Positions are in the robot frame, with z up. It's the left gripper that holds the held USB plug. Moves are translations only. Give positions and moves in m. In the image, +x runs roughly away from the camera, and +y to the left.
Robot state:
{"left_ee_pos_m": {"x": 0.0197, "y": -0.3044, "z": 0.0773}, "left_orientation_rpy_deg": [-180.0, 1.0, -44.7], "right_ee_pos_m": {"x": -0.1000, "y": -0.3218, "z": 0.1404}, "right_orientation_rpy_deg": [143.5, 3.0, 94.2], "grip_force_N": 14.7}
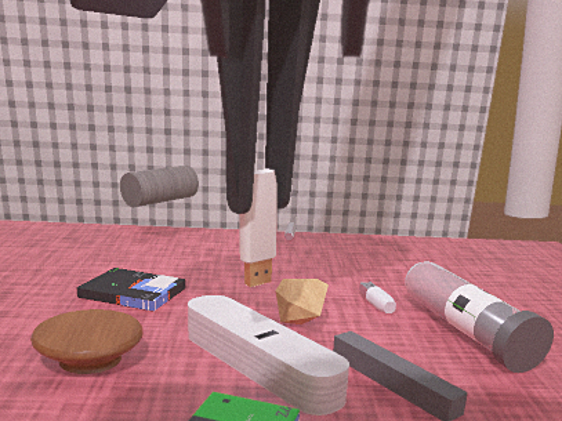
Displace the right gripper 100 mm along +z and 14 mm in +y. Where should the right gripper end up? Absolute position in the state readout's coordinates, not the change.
{"x": -0.1000, "y": -0.3078, "z": 0.2404}
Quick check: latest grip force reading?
14.7 N
